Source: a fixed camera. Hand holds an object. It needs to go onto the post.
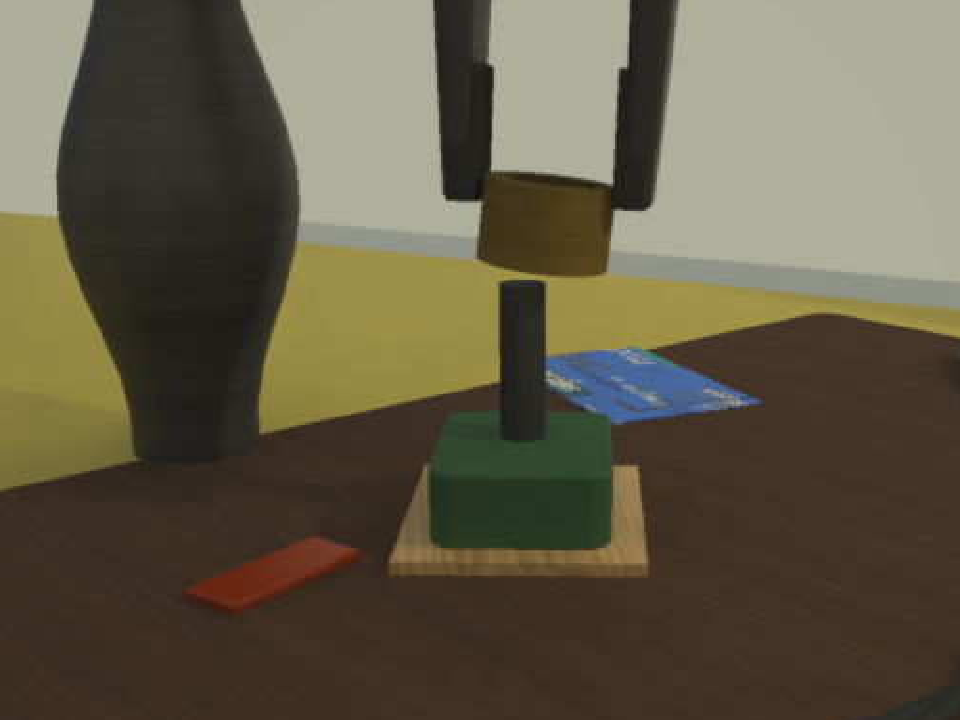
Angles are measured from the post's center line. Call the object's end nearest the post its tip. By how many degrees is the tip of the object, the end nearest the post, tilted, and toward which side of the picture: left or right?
6.4° to the left

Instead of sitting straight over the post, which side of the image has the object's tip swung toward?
Left

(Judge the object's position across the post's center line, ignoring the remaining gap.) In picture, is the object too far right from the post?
Yes

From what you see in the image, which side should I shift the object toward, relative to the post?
The left

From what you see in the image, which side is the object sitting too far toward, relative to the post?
The right
